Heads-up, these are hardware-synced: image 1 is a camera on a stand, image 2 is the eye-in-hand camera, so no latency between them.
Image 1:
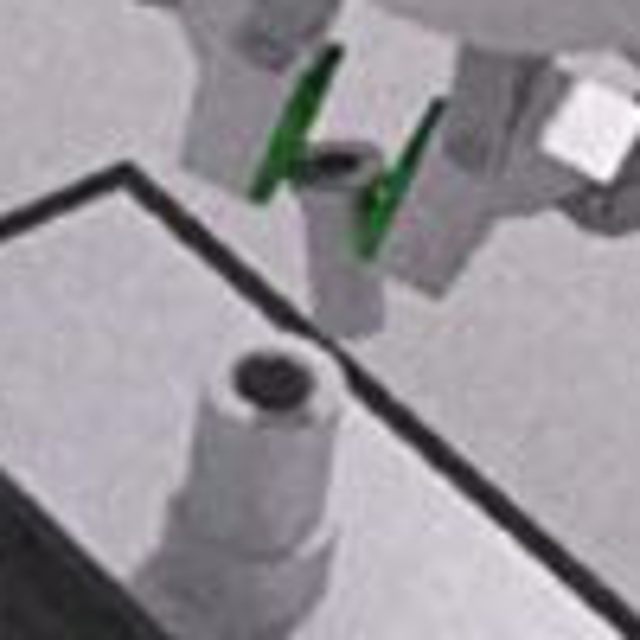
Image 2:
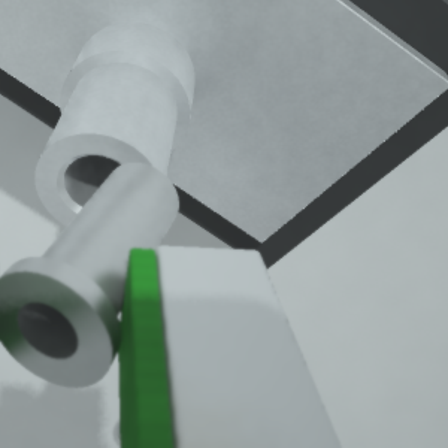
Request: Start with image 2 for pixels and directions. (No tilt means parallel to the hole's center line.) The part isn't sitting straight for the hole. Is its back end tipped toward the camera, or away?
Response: Toward

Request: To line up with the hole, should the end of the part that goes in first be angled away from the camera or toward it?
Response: toward

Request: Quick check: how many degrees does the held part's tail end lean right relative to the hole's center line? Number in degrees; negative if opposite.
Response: -14

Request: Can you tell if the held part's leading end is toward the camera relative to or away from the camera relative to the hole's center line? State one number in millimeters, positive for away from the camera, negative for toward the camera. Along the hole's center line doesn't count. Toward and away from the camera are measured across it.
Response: -7.0

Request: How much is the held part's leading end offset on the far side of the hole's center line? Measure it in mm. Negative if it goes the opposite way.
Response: -7.0

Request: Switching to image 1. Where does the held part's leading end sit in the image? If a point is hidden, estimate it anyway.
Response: (350, 320)

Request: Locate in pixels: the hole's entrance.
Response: (273, 380)

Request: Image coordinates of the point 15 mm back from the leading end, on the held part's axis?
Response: (340, 214)

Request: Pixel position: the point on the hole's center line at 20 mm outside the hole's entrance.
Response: (292, 255)

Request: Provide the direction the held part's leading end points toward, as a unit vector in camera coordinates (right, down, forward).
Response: [0.15, 0.83, 0.54]

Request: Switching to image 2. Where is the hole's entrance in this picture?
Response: (97, 188)

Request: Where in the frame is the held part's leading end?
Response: (142, 196)

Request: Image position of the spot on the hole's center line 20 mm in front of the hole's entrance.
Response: (57, 308)

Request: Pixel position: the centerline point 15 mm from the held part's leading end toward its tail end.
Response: (84, 278)

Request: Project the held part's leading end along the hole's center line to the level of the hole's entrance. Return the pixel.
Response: (150, 159)

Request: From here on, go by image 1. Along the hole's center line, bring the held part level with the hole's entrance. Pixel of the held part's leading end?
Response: (342, 366)

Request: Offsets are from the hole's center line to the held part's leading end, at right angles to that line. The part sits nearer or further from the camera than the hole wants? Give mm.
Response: Further, 4.3 mm.

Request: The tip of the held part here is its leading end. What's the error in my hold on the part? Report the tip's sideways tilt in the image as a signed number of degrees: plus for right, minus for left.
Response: 12°

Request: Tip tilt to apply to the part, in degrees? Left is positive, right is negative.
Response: +12°
